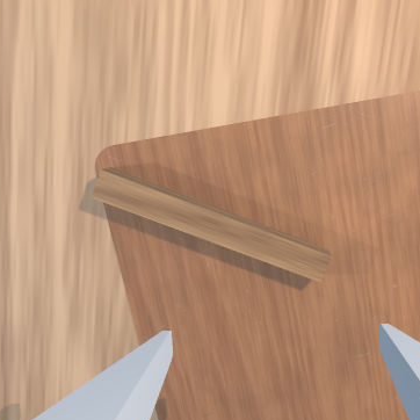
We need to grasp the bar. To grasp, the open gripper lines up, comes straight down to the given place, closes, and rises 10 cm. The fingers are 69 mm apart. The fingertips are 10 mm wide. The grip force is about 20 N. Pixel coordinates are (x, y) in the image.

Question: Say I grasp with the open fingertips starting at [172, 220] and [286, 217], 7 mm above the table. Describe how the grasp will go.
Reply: A finger hits the bar on the way in.
